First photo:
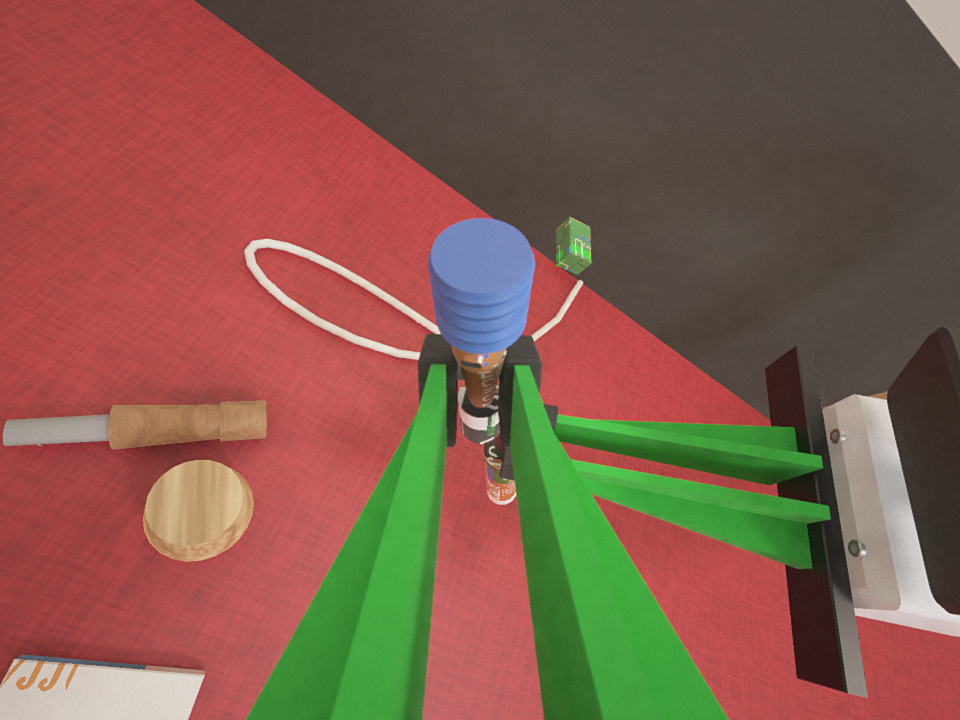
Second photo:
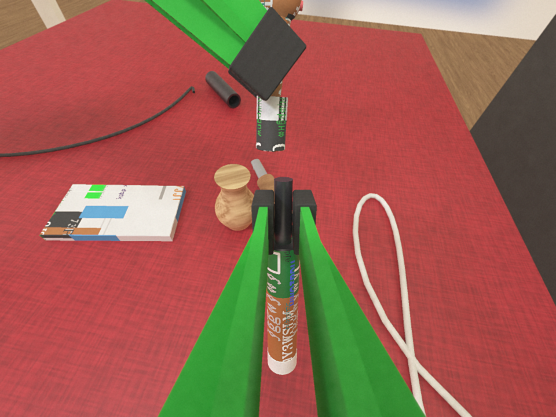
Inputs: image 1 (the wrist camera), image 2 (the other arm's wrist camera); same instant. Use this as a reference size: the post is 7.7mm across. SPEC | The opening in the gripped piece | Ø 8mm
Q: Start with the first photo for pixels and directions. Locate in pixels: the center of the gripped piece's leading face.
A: (481, 425)
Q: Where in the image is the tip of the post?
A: (506, 424)
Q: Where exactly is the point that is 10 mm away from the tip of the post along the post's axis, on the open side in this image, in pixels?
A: (507, 413)
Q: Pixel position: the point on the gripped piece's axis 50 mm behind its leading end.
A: (481, 330)
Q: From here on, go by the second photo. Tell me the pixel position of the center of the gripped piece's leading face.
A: (270, 149)
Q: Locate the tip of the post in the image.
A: (283, 179)
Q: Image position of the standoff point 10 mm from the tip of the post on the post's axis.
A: (283, 154)
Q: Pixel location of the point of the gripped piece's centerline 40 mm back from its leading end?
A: (274, 33)
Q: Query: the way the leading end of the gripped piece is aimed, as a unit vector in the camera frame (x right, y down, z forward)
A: [-0.05, 0.92, 0.40]
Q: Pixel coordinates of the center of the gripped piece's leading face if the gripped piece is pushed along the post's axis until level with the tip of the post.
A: (270, 175)
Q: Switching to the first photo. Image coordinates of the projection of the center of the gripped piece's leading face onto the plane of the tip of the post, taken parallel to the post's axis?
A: (481, 436)
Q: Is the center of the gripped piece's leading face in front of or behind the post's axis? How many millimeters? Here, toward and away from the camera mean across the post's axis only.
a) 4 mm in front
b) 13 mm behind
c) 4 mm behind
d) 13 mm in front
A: a
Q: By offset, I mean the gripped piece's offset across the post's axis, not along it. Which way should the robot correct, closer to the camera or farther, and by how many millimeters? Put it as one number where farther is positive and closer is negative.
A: +4 mm
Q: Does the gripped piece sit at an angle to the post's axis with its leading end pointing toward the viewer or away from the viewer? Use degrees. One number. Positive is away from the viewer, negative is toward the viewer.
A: -3
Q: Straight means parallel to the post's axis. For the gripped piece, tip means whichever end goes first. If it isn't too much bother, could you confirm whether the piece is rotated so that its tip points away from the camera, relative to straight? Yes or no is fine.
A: No
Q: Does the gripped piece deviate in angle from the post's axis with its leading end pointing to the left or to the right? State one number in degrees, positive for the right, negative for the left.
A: -2
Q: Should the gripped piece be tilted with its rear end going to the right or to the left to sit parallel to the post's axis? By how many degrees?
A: Left, 2 deg
